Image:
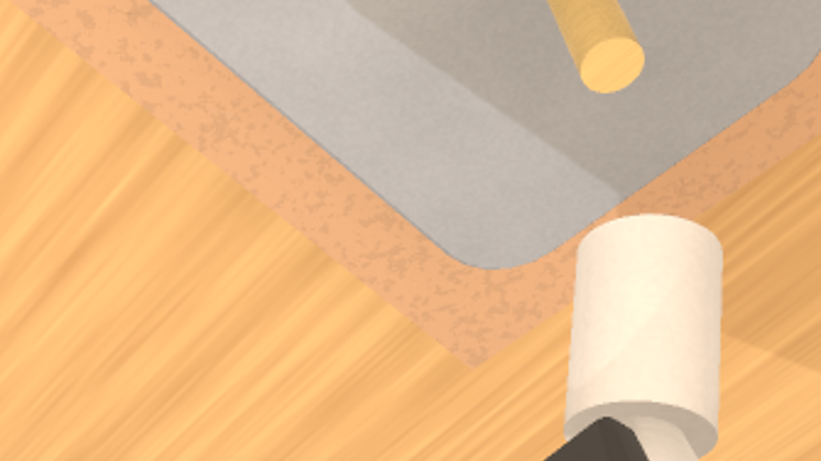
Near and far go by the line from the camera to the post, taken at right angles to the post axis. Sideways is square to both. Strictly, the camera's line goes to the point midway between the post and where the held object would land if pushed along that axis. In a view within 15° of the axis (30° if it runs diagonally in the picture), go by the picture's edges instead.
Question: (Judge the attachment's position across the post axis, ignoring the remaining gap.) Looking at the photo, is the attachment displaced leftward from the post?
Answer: Yes
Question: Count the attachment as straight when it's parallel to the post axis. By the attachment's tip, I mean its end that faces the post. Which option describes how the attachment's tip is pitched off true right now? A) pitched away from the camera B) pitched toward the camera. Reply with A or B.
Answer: B
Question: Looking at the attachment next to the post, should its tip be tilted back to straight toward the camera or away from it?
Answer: Its tip should be tilted back away from the camera.
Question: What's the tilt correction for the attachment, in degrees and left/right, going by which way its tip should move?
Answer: 21° left
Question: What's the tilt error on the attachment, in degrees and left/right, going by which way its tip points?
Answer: 21° right
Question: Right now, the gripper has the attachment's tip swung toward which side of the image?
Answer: Right
